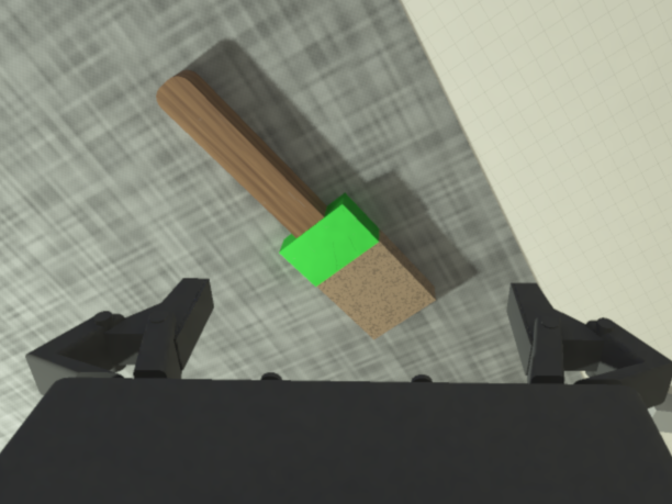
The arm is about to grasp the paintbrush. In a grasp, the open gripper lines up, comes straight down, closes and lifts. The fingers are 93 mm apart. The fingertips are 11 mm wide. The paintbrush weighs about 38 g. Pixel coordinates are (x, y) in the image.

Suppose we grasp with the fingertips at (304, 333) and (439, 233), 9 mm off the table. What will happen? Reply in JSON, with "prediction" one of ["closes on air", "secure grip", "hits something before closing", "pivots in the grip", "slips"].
{"prediction": "secure grip"}
